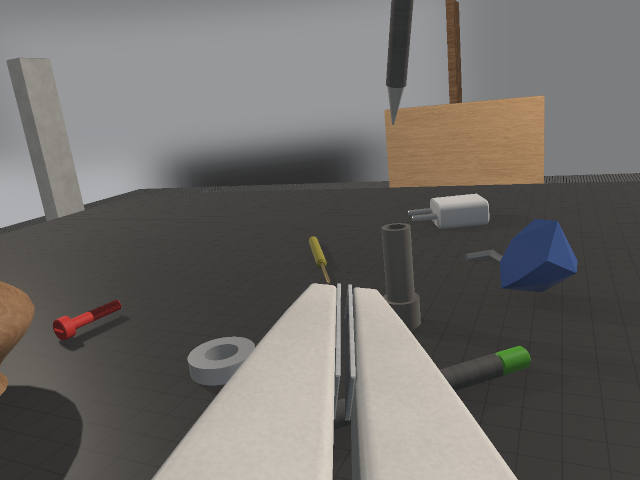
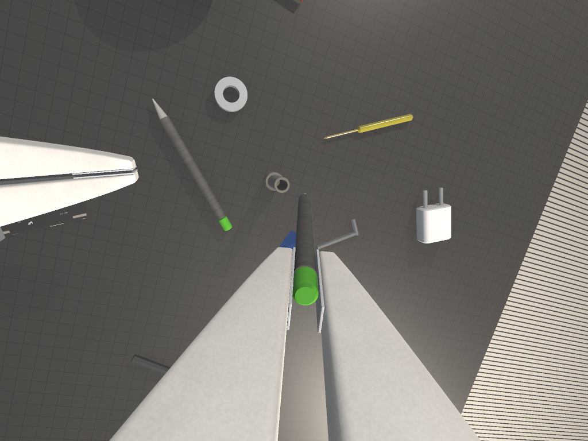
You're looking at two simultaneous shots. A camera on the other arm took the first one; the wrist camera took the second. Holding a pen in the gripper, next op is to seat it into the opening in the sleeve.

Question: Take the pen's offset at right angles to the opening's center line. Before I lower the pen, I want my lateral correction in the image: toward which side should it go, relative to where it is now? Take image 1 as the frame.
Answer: The left.
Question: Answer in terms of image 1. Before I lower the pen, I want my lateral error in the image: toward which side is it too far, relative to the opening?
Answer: The right.
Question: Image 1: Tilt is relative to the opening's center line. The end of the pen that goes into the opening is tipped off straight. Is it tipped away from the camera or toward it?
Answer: away
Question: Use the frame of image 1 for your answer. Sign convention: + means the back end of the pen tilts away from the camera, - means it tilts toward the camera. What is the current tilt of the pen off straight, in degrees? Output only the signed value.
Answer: -16
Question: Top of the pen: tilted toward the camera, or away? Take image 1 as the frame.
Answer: Toward
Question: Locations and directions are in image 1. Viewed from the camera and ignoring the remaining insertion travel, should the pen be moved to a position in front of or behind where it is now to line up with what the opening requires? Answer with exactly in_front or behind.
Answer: in_front
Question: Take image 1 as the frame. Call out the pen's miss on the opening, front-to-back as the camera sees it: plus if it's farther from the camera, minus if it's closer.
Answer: +6.9 mm
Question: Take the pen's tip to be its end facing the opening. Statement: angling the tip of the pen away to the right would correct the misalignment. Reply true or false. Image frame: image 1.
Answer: true
